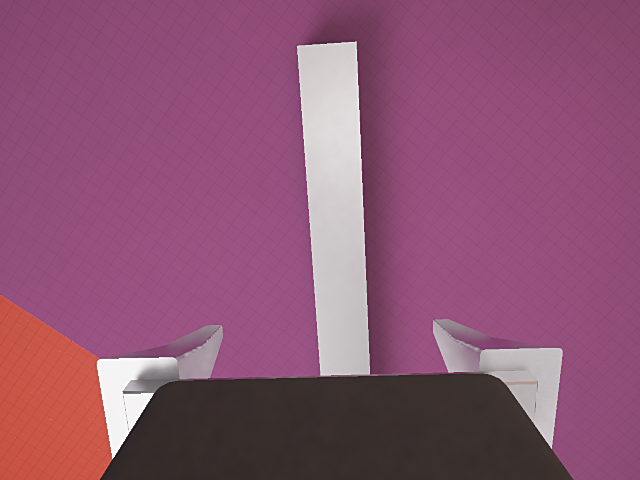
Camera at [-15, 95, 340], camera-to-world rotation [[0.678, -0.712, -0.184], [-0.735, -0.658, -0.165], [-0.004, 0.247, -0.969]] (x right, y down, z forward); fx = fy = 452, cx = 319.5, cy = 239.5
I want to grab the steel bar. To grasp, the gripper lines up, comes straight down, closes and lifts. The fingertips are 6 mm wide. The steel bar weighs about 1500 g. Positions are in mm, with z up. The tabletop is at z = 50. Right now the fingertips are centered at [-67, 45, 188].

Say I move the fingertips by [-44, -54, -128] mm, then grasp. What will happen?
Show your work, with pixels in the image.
Open fingertips: [282, 341] and [396, 338]
Their height above the table: 10 mm
Way in: clear.
The fingers overlap it by 14 mm from their tips.
Width at the pads: 32 mm
Once gripped, the pads press on it head-on.
Weight: about 1500 g
Center of mass: [338, 258], 58 mm horizontally from the middle of where it's gripped
That's more twist than the pads can resist.
Answer: It swings in the fingers, since they grip too far from its center of mass.
